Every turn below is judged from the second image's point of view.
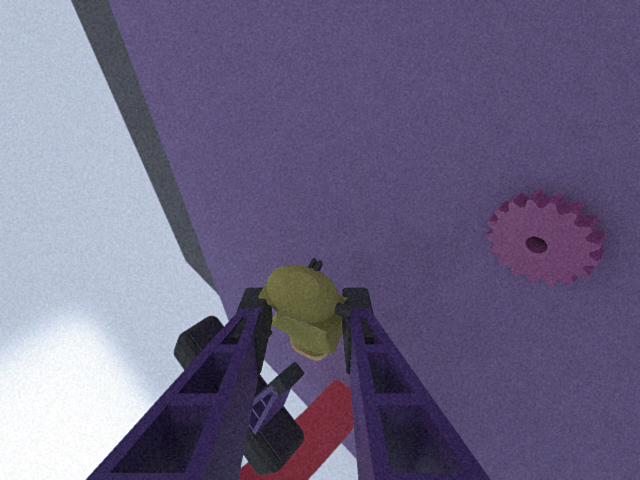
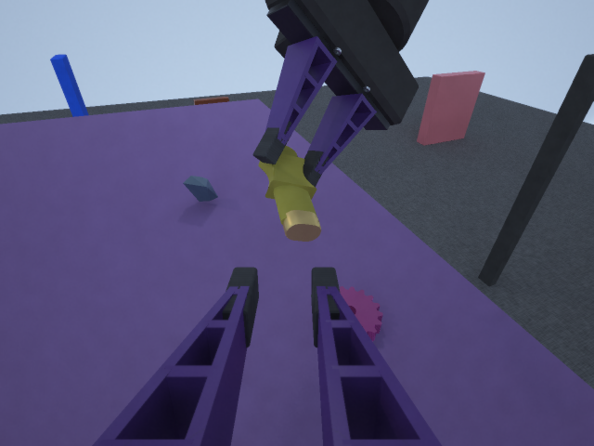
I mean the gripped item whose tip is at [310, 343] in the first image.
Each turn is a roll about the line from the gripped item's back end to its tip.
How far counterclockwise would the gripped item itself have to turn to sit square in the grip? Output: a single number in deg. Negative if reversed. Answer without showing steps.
-26
